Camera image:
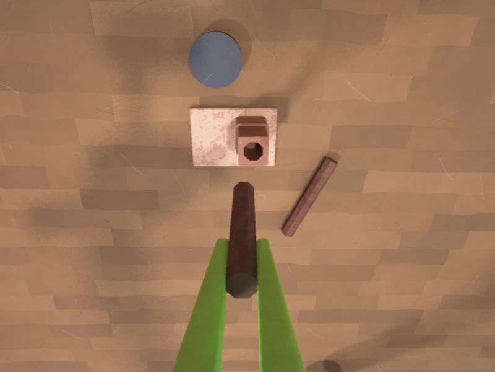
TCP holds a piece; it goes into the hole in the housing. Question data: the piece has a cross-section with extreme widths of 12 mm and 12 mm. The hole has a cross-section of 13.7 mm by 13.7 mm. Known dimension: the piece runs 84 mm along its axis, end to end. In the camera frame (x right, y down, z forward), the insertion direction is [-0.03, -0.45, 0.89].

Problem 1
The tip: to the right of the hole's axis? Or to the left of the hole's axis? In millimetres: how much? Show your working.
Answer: Tip at (243, 190), hole at (253, 151)
Gap along the axis ≈ 45.0 mm
Pushed straight in, it lands at (242, 161)
Its miss has a component of 11.6 px to the left
Scale that way ≈ 1.4 px/mm
Offset = 11.6 / 1.4 = 8.3 mm
So: left, 8.3 mm
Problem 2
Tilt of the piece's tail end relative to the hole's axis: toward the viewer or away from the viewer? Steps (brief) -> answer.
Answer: If it were straight, the piece would be seen about 27° from end-on
It's seen about 25° from end-on
Its tail end leans 27 - 25 = 2° toward the viewer, so its tip points away from the viewer
So: toward
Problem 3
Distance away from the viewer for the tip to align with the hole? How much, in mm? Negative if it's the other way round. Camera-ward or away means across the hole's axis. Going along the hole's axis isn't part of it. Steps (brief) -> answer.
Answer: Tip at (243, 190), hole at (253, 151)
Gap along the axis ≈ 45.0 mm
Pushed straight in, it lands at (242, 161)
Its miss has a component of 9.6 px away from the viewer
Scale that way ≈ 1.31 px/mm
Offset = 9.6 / 1.31 = 7.3 mm
So: -7.3
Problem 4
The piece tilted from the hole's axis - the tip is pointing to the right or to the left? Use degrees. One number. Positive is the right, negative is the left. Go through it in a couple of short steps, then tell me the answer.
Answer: Tip at (243, 190)
50 mm back along its center line: (242, 236)
If it were straight, that would be at (246, 240)
The difference has a component of 2.8 px to the left
At about 2.16 px/mm, that's 2.8 / 2.16 = 1.3 mm
Its tail end leans asin(1.3 / 50) = 1° that way, so its tip points to the right
So: 1
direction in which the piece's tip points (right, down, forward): [0.00, -0.41, 0.91]
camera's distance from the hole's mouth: 24.0 cm
